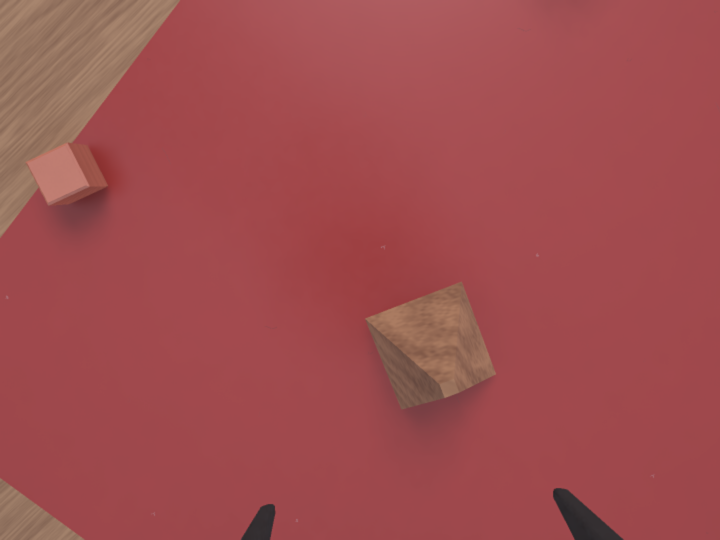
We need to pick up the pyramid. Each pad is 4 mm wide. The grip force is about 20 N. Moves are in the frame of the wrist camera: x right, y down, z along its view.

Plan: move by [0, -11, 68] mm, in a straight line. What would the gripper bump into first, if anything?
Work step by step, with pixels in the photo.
Path of the gripper's tip: [413, 502] to [397, 404]
Height above the table: 109 mm to 40 mm
Nothing is in the way.
Answer: Nothing
